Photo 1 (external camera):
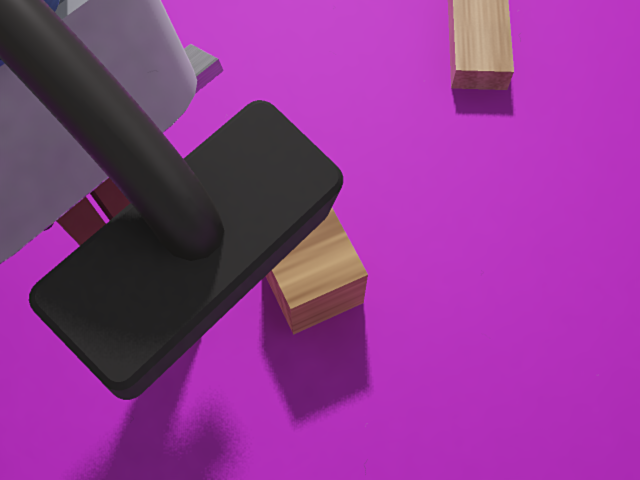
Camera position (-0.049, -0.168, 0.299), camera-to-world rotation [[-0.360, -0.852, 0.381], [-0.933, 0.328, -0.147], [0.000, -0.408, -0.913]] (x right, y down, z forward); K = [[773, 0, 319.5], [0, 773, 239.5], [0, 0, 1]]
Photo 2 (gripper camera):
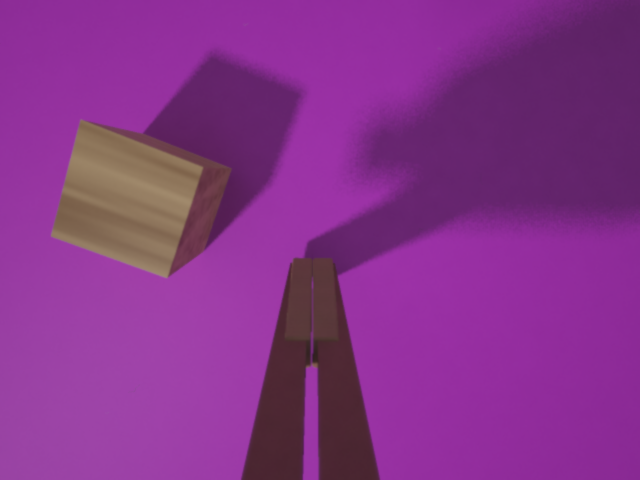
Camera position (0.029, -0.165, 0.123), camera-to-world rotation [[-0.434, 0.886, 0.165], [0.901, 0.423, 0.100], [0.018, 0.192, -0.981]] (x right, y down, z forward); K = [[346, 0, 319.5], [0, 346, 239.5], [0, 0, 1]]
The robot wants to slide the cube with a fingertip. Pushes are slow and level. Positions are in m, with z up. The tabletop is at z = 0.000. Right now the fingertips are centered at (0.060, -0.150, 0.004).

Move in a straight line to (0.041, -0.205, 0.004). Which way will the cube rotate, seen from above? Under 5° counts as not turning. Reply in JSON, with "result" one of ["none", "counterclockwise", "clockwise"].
{"result": "counterclockwise"}

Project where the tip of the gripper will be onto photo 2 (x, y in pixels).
(188, 151)

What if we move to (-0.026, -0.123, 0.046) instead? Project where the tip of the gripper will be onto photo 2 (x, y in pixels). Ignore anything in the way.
(617, 14)
